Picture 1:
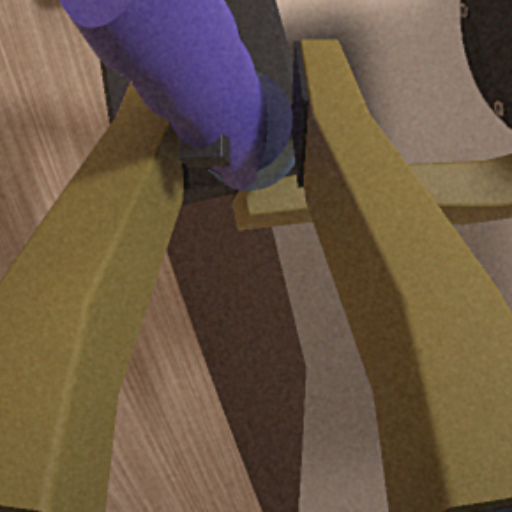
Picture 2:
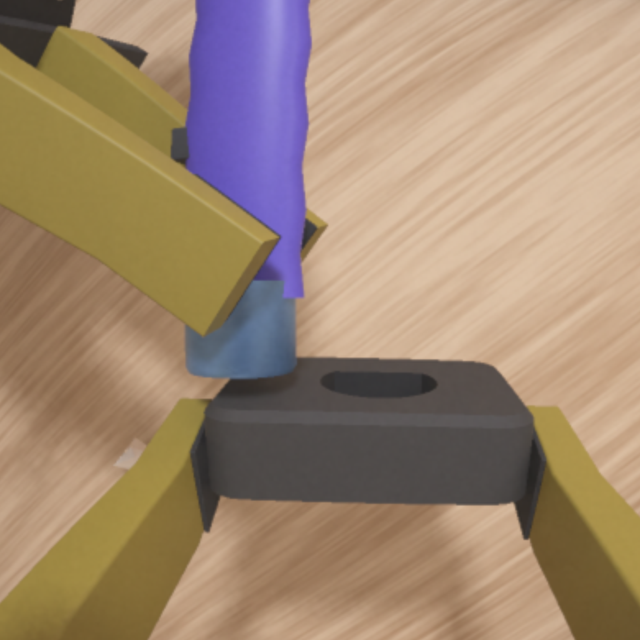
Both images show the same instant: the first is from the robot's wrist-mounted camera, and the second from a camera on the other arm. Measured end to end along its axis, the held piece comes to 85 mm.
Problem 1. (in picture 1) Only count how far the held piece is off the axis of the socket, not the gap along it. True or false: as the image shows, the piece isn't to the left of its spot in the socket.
True

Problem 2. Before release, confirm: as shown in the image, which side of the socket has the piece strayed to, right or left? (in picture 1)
Right

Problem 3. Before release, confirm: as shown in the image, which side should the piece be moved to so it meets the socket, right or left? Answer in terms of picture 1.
Left

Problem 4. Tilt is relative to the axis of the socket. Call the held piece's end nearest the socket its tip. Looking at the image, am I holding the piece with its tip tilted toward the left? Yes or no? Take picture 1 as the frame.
No

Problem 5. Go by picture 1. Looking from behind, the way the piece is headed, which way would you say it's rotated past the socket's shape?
Clockwise.

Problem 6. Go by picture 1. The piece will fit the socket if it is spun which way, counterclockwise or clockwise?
counterclockwise

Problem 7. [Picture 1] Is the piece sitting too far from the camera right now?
No

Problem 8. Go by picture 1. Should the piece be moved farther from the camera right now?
Yes

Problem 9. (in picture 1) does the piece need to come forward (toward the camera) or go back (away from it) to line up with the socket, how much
back, 26.1 mm
